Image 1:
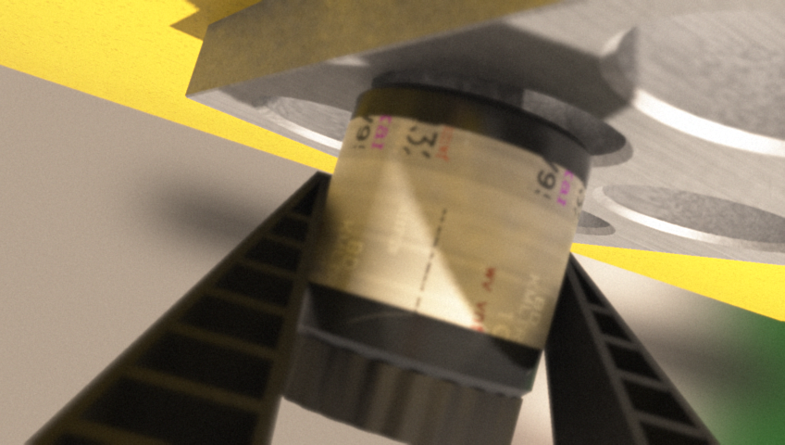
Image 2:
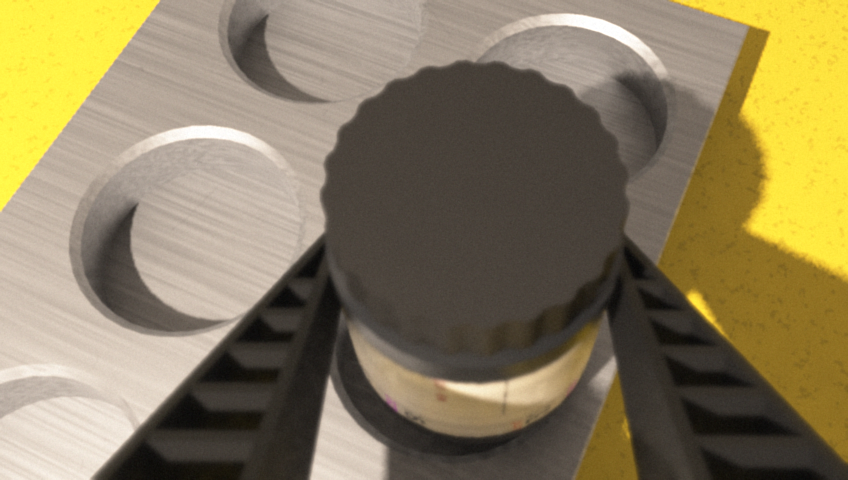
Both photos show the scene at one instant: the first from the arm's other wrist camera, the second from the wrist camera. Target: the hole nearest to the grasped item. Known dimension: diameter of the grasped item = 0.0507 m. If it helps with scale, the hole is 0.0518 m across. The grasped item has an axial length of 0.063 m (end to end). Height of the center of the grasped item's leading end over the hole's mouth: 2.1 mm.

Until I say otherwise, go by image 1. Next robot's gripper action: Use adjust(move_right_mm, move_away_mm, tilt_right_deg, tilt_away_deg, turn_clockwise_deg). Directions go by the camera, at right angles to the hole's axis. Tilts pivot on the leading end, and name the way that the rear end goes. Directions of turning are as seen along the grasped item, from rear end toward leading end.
adjust(4.5, 0.4, 0, 0, 0)
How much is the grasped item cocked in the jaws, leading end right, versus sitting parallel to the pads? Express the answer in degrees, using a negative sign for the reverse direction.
0
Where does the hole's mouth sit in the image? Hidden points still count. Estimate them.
(499, 123)
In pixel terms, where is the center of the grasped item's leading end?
(475, 126)
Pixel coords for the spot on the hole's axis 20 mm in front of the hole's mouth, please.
(473, 214)
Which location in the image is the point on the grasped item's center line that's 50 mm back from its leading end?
(408, 359)
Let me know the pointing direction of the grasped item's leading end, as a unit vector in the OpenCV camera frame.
[0.28, -0.95, 0.11]
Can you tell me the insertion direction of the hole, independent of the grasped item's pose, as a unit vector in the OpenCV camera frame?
[0.28, -0.95, 0.11]
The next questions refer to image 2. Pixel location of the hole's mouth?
(451, 335)
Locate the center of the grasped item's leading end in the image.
(472, 330)
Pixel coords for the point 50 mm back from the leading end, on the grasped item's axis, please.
(473, 222)
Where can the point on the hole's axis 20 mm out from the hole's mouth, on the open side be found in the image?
(450, 299)
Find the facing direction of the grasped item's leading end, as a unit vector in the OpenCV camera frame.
[0.03, 0.45, 0.89]
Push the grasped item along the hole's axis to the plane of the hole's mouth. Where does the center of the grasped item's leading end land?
(472, 333)
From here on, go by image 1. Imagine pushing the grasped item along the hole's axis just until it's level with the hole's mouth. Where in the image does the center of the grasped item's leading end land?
(478, 116)
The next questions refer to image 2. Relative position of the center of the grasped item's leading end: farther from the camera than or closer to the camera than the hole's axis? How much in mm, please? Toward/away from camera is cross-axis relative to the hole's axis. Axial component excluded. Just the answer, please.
farther, 0.4 mm
